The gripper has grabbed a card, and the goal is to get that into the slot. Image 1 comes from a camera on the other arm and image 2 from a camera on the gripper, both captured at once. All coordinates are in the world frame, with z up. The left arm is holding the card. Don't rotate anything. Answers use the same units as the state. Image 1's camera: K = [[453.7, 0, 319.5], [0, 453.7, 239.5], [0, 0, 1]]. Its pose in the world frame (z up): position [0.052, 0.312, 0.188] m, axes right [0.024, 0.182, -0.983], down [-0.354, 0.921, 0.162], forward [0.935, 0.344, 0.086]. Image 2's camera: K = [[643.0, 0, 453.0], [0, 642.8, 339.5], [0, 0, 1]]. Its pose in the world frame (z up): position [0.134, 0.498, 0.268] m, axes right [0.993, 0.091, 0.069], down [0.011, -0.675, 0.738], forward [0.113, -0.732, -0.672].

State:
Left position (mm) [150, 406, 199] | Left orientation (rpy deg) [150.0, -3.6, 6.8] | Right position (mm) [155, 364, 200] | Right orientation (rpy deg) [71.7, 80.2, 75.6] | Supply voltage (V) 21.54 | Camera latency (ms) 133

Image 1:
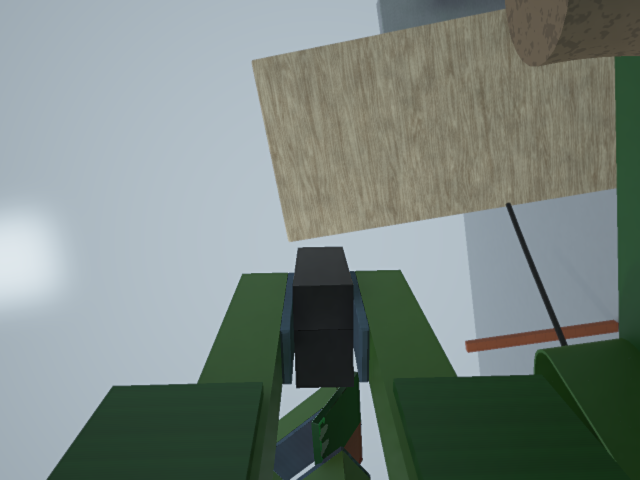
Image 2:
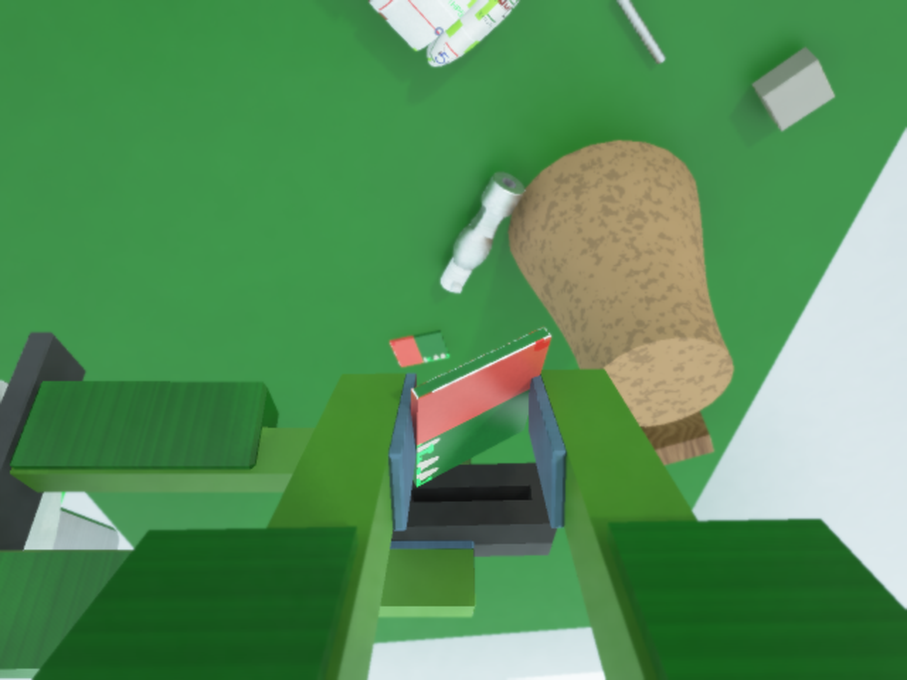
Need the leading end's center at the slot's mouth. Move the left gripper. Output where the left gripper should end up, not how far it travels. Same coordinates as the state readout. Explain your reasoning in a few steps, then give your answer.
Now at [150, 406, 199]
Move by [2, -13, 1]
x: 150 + 2 = 152
y: 406 - 13 = 393
z: 199 + 1 = 200
=> [152, 393, 200]
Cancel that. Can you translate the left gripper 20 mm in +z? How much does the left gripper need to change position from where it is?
[0, 0, 20]
